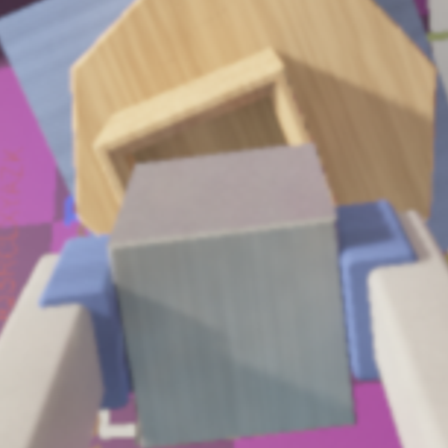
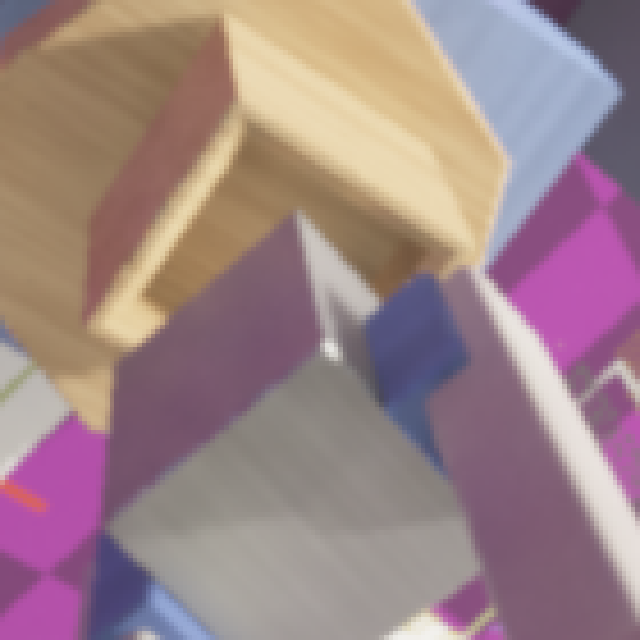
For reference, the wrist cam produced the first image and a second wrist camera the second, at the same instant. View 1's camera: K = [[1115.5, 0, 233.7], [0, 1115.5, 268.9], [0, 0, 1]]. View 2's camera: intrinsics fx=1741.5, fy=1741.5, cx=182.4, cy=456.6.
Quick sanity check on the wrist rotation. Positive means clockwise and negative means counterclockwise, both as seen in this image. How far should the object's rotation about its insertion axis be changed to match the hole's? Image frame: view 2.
-15°

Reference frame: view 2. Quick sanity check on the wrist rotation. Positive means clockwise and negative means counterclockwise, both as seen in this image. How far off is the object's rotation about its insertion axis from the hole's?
15°

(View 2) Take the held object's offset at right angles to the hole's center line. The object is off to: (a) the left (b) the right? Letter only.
a

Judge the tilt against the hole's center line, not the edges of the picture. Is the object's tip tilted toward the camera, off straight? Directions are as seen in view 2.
No.
